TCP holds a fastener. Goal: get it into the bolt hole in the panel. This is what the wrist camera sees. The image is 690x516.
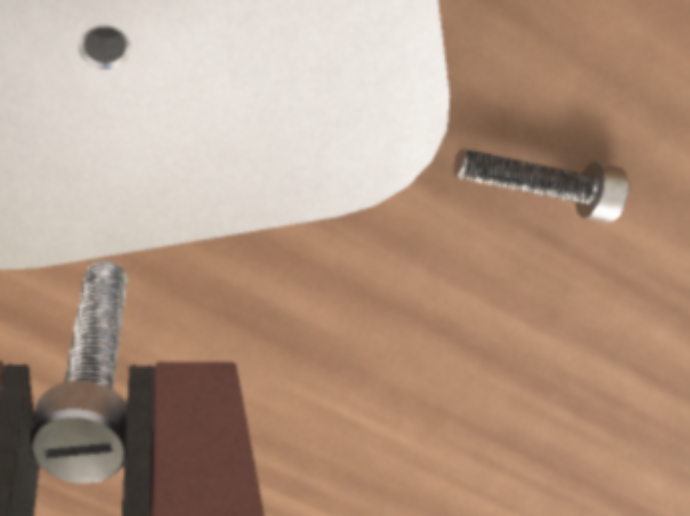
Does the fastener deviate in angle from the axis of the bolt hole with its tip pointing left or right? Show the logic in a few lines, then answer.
Tip at (106, 277)
20 mm back along its center line: (80, 433)
If it were straight, that would be at (93, 454)
The difference has a component of 14.1 px left
At about 13.04 px/mm, that's 14.1 / 13.04 = 1.1 mm
Its back end leans asin(1.1 / 20) = 3° that way, so its tip points right
Answer: right

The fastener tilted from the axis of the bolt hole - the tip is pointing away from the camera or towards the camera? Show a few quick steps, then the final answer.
If it were straight, the fastener would be seen about 43° from end-on
It's seen about 37° from end-on
Its back end leans 43 - 37 = 6° towards the camera, so its tip points away from the camera
Answer: away

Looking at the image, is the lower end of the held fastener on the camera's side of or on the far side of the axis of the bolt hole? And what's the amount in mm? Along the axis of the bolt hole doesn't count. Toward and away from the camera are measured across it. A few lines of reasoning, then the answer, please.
Tip at (106, 277), bolt hole at (104, 47)
Gap along the axis ≈ 34.2 mm
Pushed straight in, it lands at (121, 65)
Its miss has a component of 16.2 px away from the camera
Scale that way ≈ 7.71 px/mm
Offset = 16.2 / 7.71 = 2.1 mm
Answer: far side, 2.1 mm

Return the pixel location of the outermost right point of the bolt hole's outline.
(126, 49)

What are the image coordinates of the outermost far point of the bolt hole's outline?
(103, 65)

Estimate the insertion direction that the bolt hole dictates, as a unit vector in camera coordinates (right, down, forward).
[0.03, -0.65, 0.76]

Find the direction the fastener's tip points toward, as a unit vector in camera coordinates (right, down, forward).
[0.08, -0.56, 0.83]

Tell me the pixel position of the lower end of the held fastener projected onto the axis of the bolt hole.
(84, 258)
